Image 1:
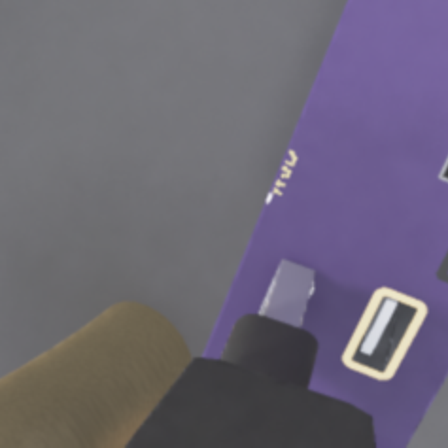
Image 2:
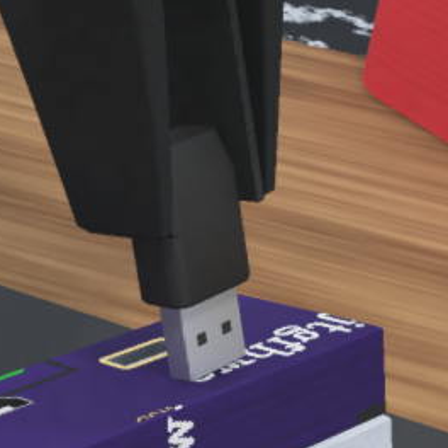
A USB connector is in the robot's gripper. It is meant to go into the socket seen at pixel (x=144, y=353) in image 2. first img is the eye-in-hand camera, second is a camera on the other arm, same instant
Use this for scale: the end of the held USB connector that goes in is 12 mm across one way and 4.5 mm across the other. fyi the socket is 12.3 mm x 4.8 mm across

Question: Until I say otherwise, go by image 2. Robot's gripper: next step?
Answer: Swing the USB connector's back end 5° right, pivoting on its tip. Shift the USB connector 10 mm left and 9 mm to the far side. Then guide it straight in.
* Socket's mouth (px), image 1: (383, 334)
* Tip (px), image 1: (283, 300)
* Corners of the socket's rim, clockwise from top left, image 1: (383, 294), (419, 308), (384, 373), (349, 360)
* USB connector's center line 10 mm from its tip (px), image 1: (264, 359)
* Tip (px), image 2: (208, 367)
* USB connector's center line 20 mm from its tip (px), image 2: (188, 238)
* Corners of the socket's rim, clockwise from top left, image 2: (105, 360), (161, 340), (183, 346), (126, 367)
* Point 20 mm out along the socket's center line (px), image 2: (136, 228)
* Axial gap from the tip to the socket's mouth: 1 mm
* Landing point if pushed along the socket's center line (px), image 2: (209, 371)
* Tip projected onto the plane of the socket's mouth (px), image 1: (285, 296)
